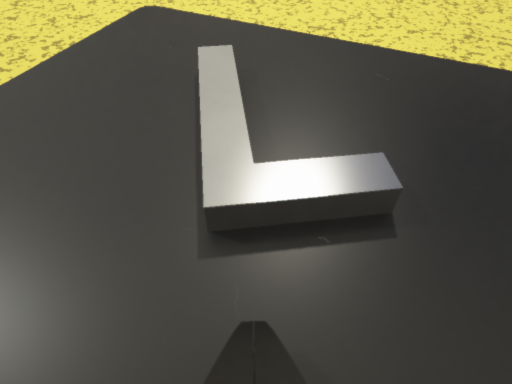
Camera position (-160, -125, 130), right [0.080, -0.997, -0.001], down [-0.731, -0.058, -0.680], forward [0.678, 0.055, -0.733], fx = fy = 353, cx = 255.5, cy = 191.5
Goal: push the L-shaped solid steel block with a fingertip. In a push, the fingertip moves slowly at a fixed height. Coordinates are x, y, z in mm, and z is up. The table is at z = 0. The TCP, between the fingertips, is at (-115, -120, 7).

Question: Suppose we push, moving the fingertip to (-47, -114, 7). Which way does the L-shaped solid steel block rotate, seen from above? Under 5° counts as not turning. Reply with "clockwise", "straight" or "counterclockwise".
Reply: straight

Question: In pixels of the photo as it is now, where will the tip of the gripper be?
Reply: (252, 193)

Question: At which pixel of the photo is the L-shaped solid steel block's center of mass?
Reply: (248, 135)

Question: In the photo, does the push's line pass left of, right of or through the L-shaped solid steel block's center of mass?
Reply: Through it

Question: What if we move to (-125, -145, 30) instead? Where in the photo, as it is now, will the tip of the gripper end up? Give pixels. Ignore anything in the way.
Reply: (341, 354)

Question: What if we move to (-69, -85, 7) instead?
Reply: (182, 227)

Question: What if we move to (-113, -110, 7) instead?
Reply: (225, 333)
